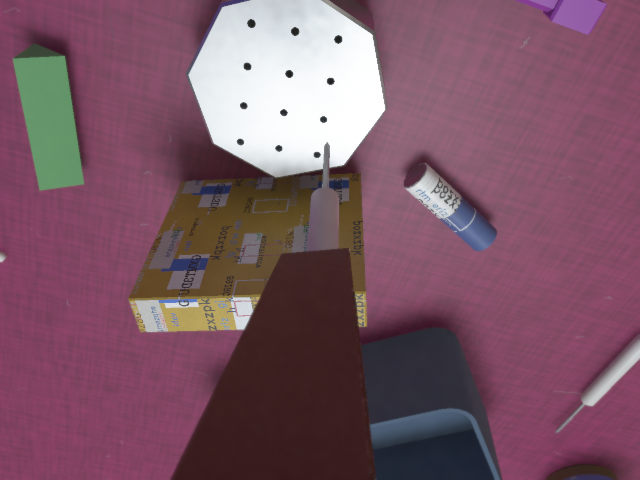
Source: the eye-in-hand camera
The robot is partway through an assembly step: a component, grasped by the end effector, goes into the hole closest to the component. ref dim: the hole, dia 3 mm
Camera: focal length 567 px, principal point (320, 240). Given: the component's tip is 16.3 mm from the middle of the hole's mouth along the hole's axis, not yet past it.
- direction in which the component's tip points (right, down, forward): [0.03, -0.63, 0.77]
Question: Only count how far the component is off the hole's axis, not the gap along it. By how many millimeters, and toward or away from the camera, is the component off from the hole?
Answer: 1.1 mm away from the camera.
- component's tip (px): (327, 141)
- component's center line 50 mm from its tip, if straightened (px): (322, 220)
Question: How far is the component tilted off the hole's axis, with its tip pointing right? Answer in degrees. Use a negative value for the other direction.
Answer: 0
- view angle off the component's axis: 30°
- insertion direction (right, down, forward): [0.04, -0.59, 0.80]
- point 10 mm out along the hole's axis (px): (322, 131)
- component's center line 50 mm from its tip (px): (323, 227)
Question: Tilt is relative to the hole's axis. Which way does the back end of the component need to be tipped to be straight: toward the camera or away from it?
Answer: The back end needs to be tipped toward the camera.
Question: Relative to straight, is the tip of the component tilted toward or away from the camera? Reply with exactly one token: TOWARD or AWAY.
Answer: TOWARD
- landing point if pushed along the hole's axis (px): (328, 122)
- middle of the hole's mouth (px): (323, 119)
